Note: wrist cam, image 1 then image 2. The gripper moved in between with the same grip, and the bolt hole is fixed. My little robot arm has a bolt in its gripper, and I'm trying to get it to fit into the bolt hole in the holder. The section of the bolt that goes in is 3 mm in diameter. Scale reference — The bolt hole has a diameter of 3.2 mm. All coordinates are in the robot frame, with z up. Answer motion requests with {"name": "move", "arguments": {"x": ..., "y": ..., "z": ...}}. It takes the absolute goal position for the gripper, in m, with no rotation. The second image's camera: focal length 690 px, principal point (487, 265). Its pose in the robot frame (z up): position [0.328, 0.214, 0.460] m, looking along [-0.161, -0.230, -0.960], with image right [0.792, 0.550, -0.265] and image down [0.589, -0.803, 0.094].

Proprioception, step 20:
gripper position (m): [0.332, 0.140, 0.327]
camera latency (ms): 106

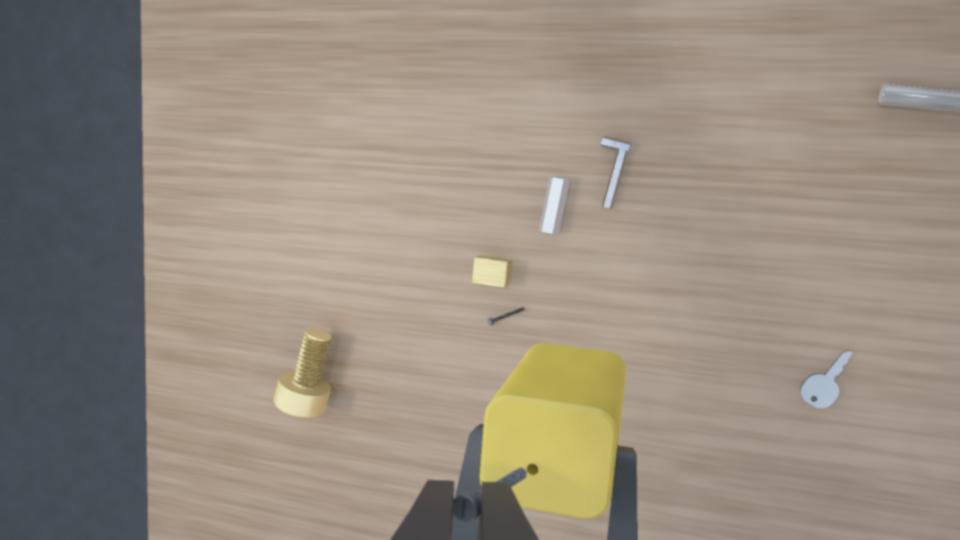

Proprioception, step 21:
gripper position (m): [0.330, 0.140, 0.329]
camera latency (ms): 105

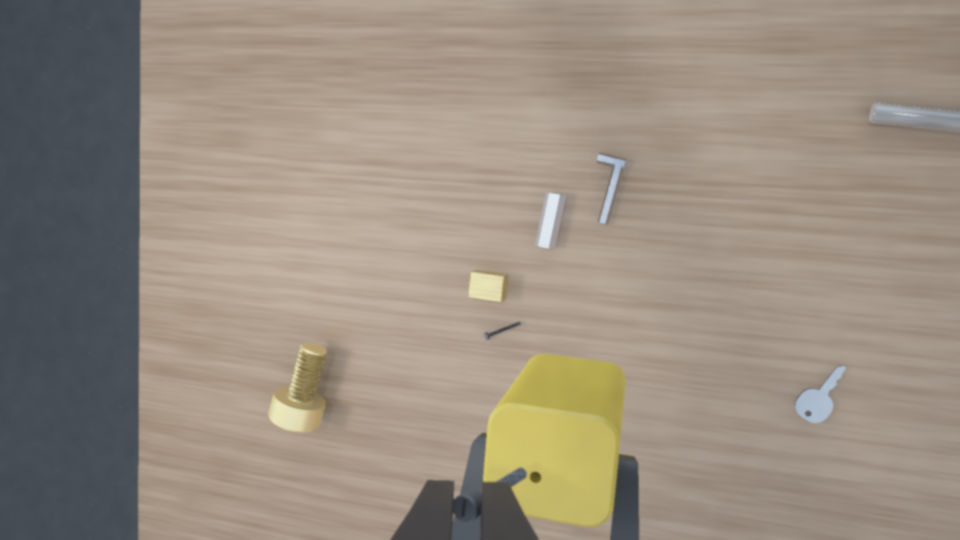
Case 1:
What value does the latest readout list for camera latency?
105 ms
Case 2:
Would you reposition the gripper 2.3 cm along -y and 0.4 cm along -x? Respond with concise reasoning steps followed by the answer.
Now at [0.330, 0.140, 0.329]
Move by [-0.004, -0.023, 0.000]
x: 0.330 - 0.004 = 0.326
y: 0.140 - 0.023 = 0.117
z: 0.329 + 0.000 = 0.329
Answer: {"name": "move", "arguments": {"x": 0.326, "y": 0.117, "z": 0.329}}
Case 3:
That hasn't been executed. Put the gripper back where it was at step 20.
{"name": "move", "arguments": {"x": 0.332, "y": 0.140, "z": 0.327}}
